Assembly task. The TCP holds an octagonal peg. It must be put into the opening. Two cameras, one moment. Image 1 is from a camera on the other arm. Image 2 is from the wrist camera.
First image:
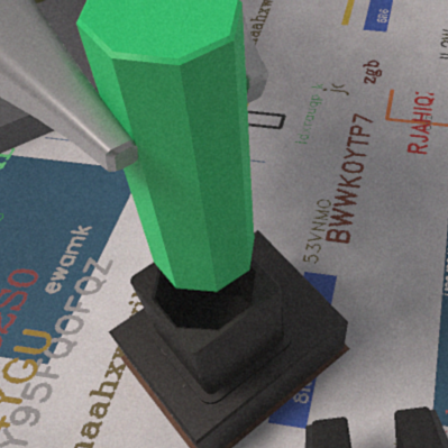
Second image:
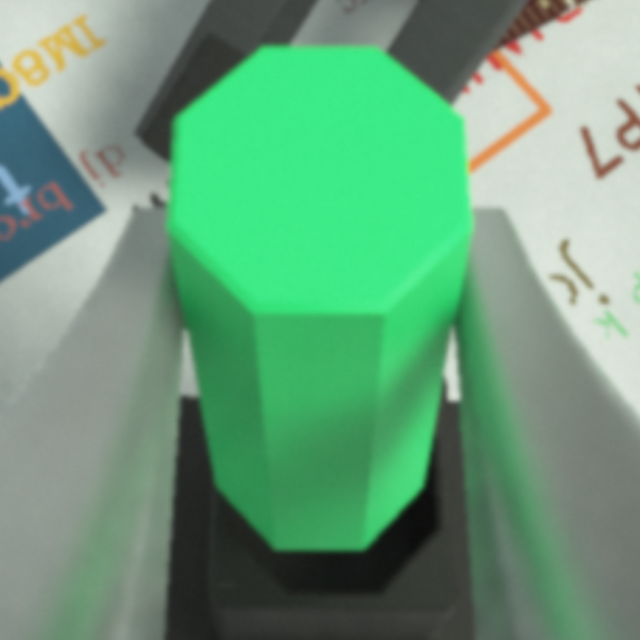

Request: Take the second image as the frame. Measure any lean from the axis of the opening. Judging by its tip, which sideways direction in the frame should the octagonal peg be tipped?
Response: Left
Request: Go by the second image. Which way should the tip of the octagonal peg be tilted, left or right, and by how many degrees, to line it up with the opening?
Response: Left, 3 degrees
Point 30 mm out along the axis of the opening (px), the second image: (355, 374)
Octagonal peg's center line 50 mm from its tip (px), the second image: (319, 210)
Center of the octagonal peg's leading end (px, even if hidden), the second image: (319, 445)
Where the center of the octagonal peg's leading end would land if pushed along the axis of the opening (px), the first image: (212, 277)
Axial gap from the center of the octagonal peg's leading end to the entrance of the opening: 12 mm
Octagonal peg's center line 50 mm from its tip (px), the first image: (168, 48)
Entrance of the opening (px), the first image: (205, 283)
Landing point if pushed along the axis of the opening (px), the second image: (313, 482)
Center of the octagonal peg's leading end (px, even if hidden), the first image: (205, 250)
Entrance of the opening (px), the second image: (333, 480)
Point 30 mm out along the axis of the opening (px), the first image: (181, 205)
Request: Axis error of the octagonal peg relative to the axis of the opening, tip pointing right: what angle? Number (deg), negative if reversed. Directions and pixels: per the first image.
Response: -3
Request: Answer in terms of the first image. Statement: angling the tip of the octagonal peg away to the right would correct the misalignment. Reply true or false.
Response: true
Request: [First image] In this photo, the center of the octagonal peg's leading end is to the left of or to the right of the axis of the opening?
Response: Right
